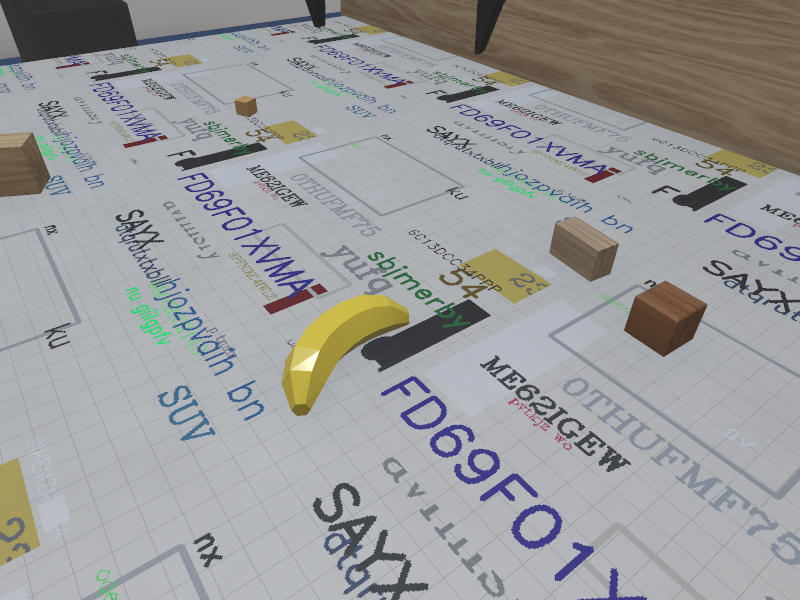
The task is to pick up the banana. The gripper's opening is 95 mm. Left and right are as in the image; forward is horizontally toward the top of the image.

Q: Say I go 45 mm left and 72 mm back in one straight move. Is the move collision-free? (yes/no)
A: yes
